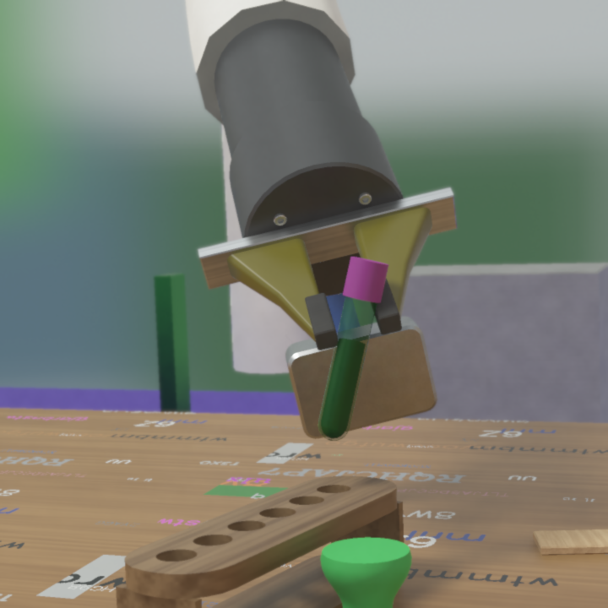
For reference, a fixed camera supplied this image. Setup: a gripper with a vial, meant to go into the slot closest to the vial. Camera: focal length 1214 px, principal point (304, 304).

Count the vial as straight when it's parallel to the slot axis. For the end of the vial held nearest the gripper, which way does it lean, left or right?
right
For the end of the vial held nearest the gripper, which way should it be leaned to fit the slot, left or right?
left
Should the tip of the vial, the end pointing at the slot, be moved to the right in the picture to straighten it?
Yes
